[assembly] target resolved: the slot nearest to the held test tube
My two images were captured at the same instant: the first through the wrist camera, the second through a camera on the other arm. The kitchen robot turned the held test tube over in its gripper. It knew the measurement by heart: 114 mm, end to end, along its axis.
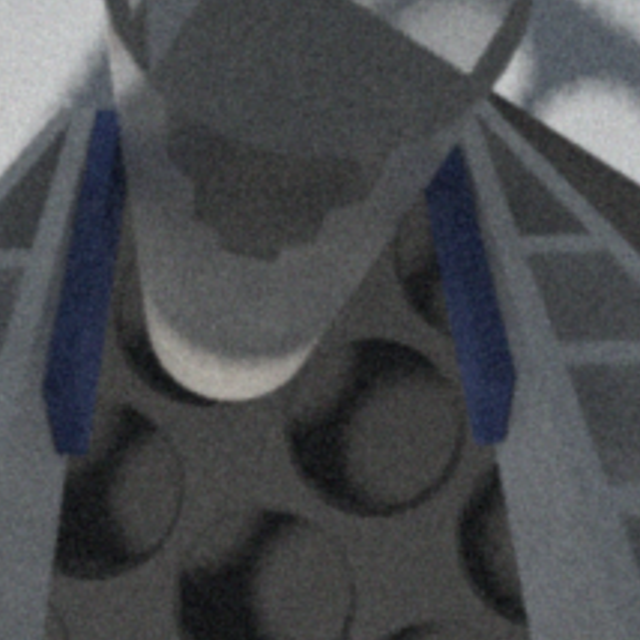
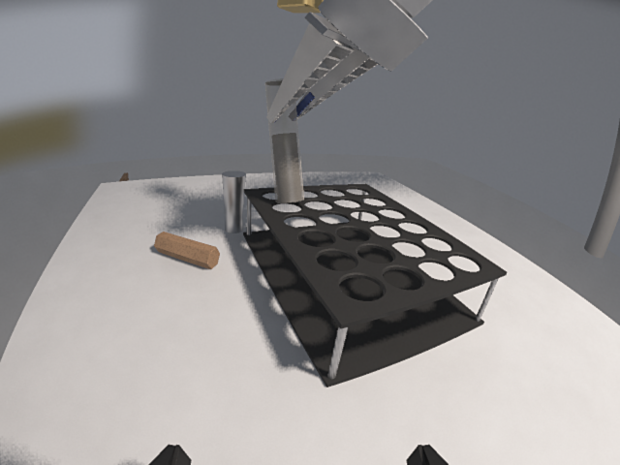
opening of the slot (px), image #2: (286, 206)
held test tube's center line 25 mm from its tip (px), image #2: (287, 175)
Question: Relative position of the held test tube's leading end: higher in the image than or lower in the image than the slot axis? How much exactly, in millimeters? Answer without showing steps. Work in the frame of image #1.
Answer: higher, 0.1 mm
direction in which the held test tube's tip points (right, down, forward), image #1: [-0.09, 0.30, 0.95]
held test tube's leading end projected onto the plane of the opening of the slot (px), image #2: (289, 204)
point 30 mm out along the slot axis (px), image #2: (289, 175)
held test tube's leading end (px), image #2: (290, 201)
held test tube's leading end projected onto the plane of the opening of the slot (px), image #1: (233, 313)
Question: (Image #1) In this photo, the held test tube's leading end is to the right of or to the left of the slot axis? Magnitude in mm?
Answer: right, 4.7 mm
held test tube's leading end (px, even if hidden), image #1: (232, 315)
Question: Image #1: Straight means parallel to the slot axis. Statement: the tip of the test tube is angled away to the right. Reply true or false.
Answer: false
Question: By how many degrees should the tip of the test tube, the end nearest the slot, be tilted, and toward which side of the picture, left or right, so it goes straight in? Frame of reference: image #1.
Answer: 4.8° to the right
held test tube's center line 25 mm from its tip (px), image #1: (240, 279)
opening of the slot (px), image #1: (204, 314)
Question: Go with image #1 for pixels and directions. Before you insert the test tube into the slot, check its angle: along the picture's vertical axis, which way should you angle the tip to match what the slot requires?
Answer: Up
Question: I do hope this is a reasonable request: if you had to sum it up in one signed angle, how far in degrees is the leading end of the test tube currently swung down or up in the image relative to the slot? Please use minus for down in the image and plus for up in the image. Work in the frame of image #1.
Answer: -15.0°
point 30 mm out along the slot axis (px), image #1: (189, 328)
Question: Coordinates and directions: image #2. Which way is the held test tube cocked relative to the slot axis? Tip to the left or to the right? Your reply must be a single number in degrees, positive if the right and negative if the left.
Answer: 9.4
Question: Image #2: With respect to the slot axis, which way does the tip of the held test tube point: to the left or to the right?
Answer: right
